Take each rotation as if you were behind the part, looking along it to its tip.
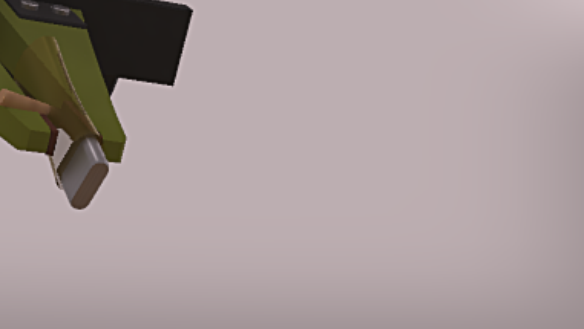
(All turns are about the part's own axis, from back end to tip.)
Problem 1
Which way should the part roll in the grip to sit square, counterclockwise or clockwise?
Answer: clockwise
